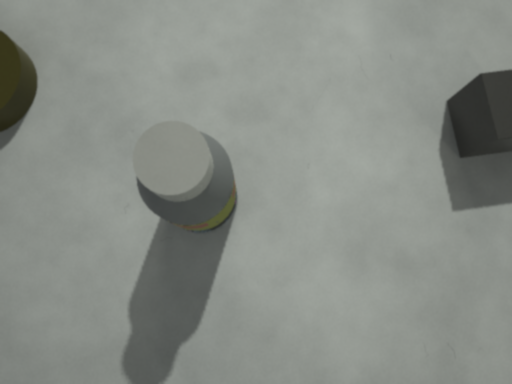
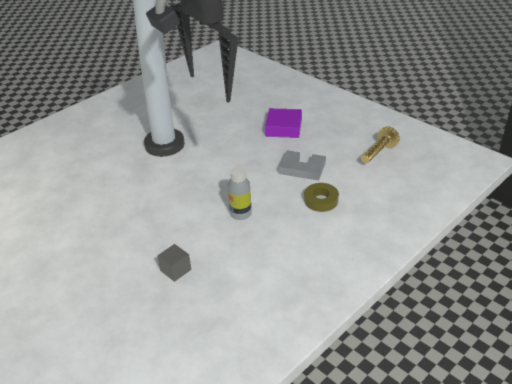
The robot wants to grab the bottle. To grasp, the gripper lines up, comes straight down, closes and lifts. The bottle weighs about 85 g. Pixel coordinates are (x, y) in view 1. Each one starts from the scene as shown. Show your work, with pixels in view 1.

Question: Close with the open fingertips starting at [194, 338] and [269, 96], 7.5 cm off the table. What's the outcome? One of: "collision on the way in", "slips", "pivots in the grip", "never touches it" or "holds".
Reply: Way in: clear.
Between the pads: nothing. They close 0.5 cm to the side of it.
Answer: never touches it

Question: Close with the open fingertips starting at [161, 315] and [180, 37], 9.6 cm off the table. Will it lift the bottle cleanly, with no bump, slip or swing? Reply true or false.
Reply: Way in: clear.
The fingers overlap it by 0.5 cm from their tips.
Width at the pads: 2.7 cm
Once gripped, the pads press on it head-on.
Weight: about 85 g
Center of mass: [193, 186], 0.1 cm horizontally from the middle of where it's gripped
The pads can hold that.
Answer: true

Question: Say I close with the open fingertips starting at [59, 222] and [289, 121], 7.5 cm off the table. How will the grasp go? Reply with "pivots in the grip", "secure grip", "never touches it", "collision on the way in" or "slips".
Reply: Way in: clear.
The fingers overlap it by 2.6 cm from their tips.
Width at the pads: 3.7 cm
Once gripped, the pads press on it about 30° from head-on.
Weight: about 85 g
Center of mass: [193, 186], 0.2 cm horizontally from the middle of where it's gripped
The pads can hold that.
Answer: secure grip
